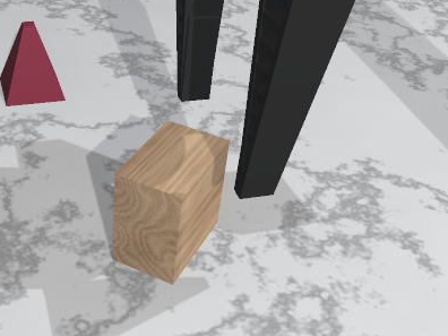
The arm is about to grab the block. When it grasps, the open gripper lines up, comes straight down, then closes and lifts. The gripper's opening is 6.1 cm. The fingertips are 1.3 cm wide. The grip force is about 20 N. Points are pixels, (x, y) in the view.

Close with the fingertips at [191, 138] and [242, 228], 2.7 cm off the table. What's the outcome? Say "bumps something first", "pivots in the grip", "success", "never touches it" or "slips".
slips
